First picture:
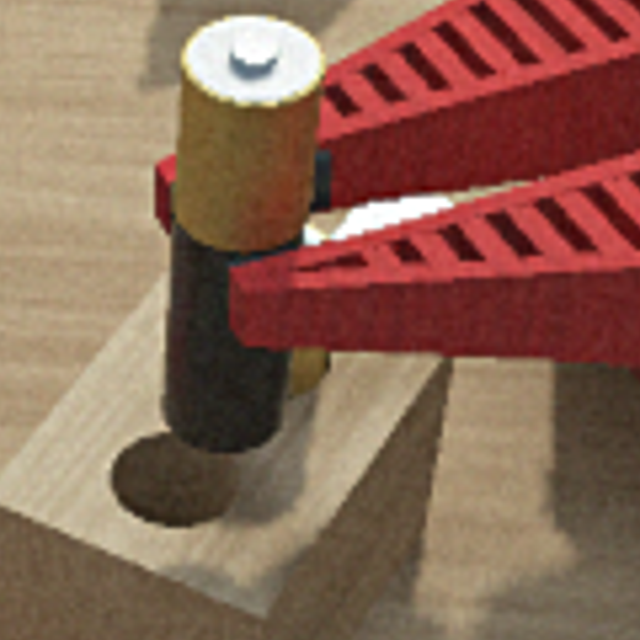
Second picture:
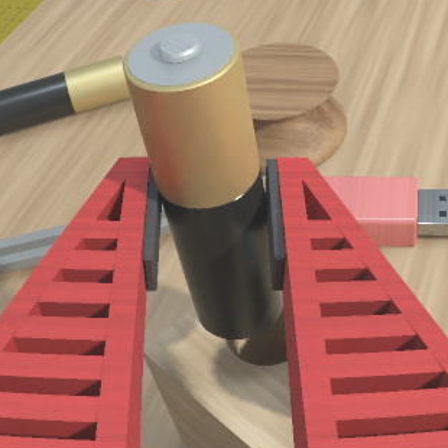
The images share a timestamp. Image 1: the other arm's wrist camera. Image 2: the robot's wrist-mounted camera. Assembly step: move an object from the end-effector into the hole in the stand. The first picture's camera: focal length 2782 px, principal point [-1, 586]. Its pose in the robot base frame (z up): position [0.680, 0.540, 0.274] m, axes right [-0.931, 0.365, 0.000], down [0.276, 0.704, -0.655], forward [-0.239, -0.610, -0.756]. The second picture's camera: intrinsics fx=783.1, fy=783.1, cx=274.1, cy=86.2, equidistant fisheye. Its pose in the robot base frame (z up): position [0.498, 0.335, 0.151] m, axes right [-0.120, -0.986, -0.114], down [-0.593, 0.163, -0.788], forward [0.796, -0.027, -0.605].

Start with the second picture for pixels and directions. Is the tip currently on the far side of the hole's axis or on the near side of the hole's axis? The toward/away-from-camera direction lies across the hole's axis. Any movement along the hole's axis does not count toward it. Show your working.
The second picture: tip at [239, 305], hole at [268, 329]
The first picture: tip at [223, 410], hole at [175, 479]
Let g be the gap along the axis, d the offset away from the second picture's camera, and s the offset to the right in the second picture
s ≈ -3.7 mm
In the second picture it looks 4.8 mm out along the axis: 0.58 g + 0.82 d + 0.02 s = 4.8
In the first picture it looks 8.1 mm out along the axis: 0.69 g - 0.38 d + 0.62 s = 8.1
Solving: g = 13.2 mm, d = -3.4 mm
So: Near side

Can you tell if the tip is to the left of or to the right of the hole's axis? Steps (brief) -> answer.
Tip at [239, 305], hole at [268, 329]
Gap along the axis ≈ 13.3 mm
Pushed straight in, it lands at [251, 349]
Its miss has a component of 21.2 px left
Scale that way ≈ 5.68 px/mm
Offset = 21.2 / 5.68 = 3.7 mm
So: Left
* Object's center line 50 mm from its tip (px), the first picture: [253, 58]
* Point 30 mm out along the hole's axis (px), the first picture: [188, 291]
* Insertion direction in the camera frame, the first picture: [0.00, 0.66, 0.76]
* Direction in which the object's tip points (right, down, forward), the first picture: [0.00, 0.66, 0.76]
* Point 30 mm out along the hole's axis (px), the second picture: [244, 216]
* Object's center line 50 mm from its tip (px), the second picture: [180, 52]
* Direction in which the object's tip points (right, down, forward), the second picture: [0.11, 0.79, 0.60]
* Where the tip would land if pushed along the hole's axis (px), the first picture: [216, 490]
